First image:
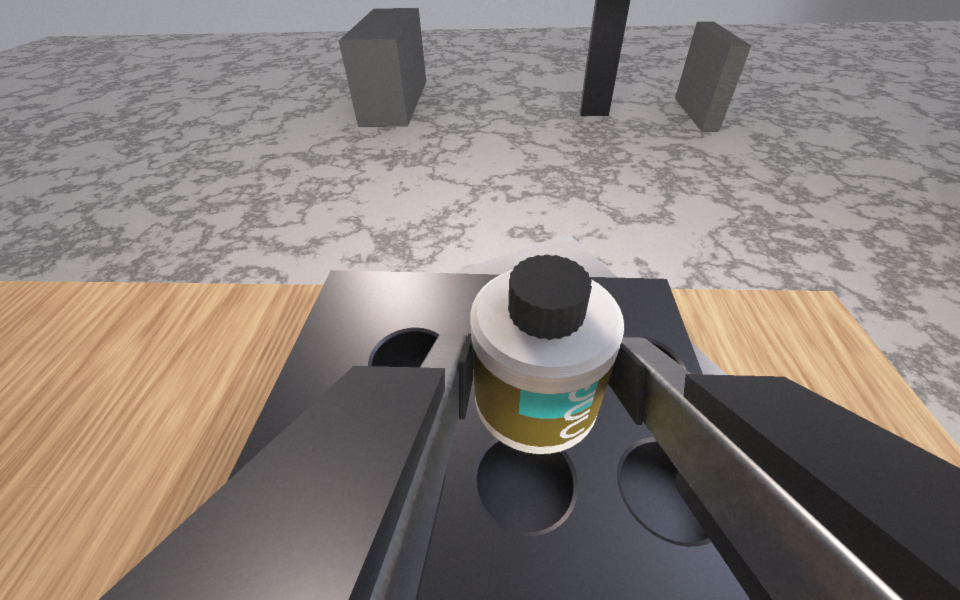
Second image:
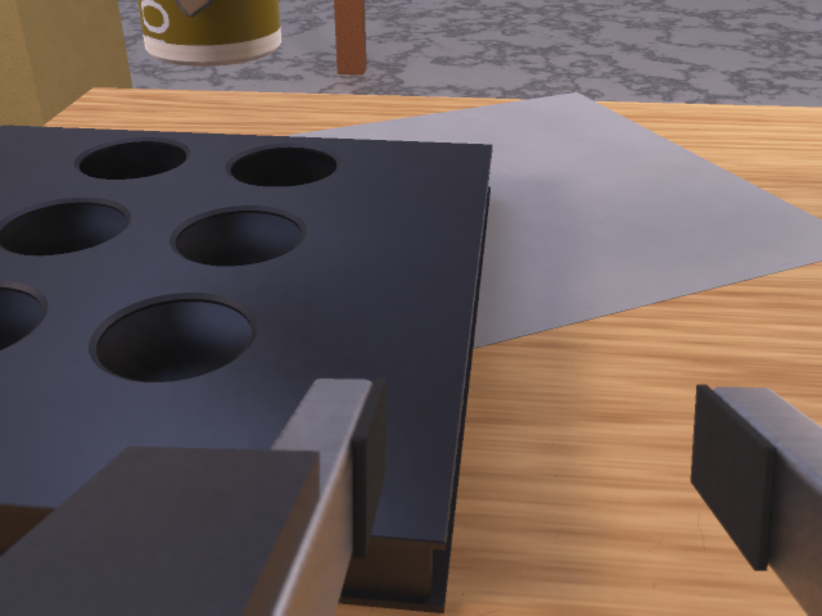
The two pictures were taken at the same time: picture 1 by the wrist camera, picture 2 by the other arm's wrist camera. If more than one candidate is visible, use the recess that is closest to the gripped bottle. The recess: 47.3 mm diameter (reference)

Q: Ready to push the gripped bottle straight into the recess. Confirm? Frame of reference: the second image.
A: No. Shift the gripped bottle 1 mm towards the camera. Then push it straight in.
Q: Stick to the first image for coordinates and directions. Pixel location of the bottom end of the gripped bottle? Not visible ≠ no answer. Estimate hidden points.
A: (535, 398)
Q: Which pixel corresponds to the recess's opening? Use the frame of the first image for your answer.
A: (524, 478)
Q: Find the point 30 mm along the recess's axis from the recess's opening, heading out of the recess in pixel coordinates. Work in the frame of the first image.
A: (528, 449)
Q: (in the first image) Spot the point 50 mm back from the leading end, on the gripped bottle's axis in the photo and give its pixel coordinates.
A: (547, 304)
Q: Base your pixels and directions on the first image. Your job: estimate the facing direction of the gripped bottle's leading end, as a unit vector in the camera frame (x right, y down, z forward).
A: [0.02, 0.71, 0.70]
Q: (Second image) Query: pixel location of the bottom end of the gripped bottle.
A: (214, 48)
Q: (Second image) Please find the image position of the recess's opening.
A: (238, 233)
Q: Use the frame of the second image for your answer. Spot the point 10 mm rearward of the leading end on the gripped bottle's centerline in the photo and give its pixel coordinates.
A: (211, 18)
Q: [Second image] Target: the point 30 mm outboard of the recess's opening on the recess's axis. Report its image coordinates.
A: (230, 159)
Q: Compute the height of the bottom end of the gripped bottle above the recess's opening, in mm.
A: 69 mm
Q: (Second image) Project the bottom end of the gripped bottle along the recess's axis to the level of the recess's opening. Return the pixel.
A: (236, 233)
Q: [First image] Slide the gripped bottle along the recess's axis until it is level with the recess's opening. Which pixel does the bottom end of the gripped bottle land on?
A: (525, 476)
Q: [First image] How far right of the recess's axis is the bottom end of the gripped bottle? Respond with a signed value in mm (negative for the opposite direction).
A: 0
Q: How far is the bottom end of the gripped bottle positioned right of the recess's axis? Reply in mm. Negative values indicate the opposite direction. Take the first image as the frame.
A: 0
